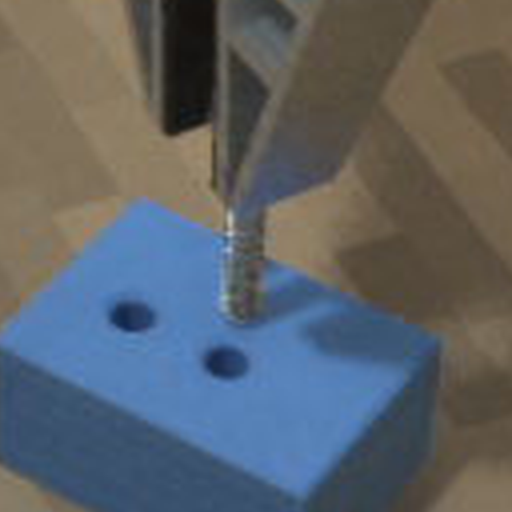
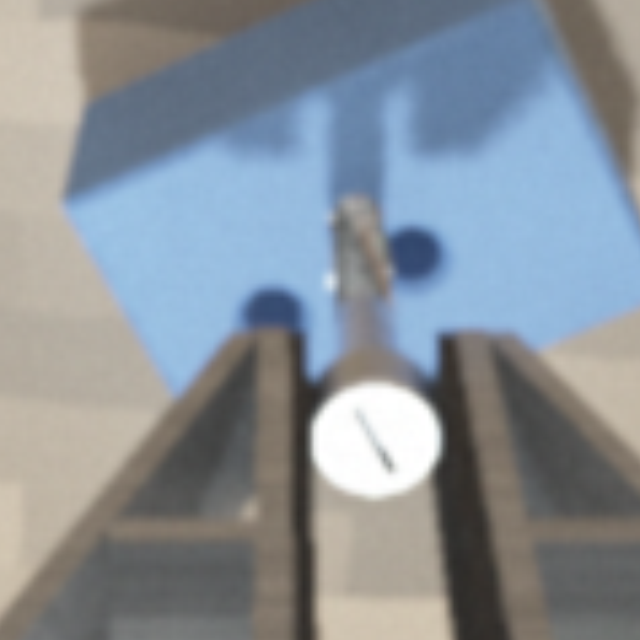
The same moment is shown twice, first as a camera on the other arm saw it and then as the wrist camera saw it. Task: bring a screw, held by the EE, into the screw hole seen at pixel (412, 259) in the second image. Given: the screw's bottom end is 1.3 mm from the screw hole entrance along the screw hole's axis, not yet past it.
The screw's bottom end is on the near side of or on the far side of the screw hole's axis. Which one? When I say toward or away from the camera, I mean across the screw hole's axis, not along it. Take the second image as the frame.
Near side

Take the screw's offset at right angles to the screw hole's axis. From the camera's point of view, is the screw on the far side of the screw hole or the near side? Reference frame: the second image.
The near side

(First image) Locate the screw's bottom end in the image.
x=239, y=309

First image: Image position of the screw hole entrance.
x=227, y=357

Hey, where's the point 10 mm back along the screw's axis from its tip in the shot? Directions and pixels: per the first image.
x=244, y=234

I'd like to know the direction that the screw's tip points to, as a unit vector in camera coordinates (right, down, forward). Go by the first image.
[-0.02, 0.72, 0.70]

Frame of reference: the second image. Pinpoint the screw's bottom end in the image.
x=356, y=219

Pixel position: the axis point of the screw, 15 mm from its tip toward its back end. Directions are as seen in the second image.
x=366, y=330

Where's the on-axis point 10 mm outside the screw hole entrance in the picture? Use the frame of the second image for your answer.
x=422, y=331

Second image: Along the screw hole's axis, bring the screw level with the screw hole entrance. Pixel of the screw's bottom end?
x=356, y=211

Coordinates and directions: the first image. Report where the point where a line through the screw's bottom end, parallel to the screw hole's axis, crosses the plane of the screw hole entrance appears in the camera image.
x=239, y=318

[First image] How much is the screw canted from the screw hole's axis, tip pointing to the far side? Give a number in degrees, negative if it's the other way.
0
